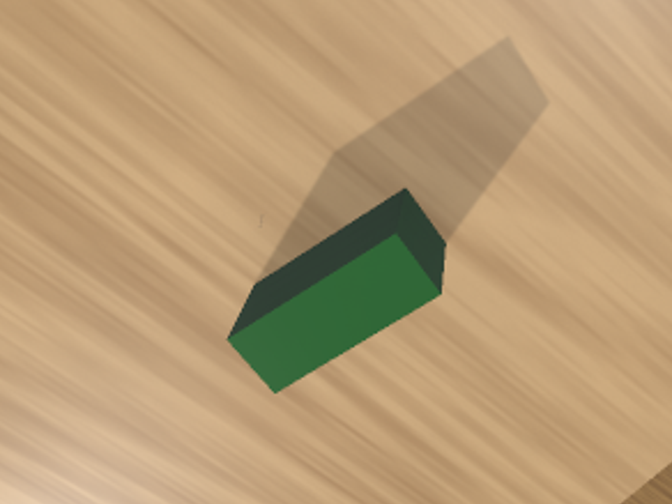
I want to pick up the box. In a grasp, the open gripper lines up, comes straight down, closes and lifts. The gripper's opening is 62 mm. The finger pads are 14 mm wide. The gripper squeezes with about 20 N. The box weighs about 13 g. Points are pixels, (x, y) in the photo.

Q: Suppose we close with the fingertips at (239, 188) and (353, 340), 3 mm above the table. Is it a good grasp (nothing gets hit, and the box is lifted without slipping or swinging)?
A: Yes.
